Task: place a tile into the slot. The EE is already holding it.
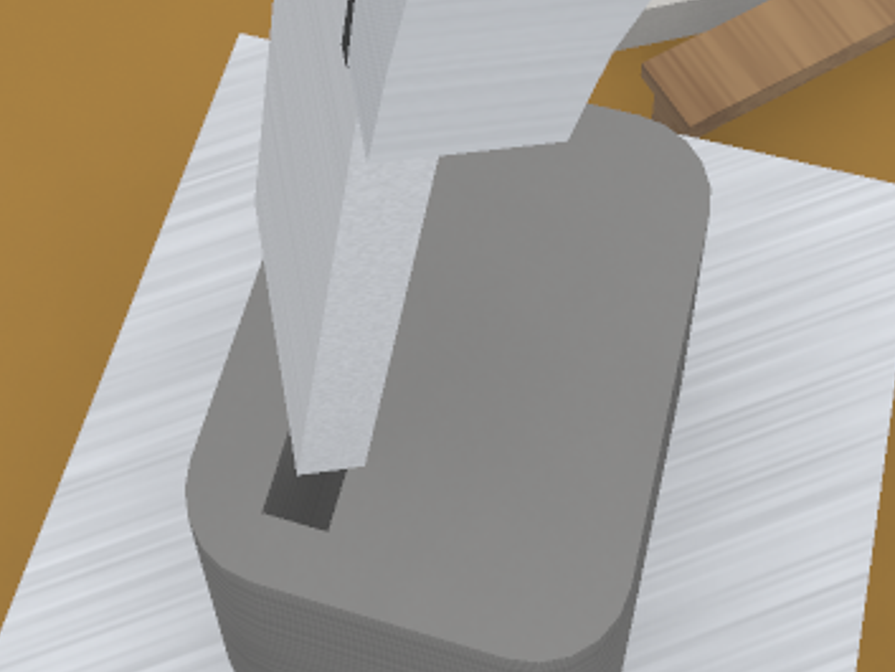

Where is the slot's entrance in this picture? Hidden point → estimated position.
(336, 390)

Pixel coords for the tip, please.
(307, 329)

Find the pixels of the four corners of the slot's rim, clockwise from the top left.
(345, 261), (406, 276), (327, 532), (261, 512)

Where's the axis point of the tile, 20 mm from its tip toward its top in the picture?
(323, 223)

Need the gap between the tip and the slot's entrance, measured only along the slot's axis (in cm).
1.34

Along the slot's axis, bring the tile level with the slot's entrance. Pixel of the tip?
(317, 397)

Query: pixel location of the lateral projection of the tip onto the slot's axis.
(328, 322)

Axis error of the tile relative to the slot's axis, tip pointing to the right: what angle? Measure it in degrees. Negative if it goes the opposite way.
-7

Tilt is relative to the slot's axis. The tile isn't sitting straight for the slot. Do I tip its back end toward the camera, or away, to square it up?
Away

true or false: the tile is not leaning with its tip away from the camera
false

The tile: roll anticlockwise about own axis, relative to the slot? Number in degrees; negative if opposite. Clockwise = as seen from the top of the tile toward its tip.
27

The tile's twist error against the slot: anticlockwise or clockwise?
The twist error is anticlockwise.

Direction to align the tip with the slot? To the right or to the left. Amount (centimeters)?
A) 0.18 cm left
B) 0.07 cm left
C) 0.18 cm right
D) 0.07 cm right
C

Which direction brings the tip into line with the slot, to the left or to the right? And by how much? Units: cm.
0.18 cm right

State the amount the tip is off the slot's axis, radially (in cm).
0.19
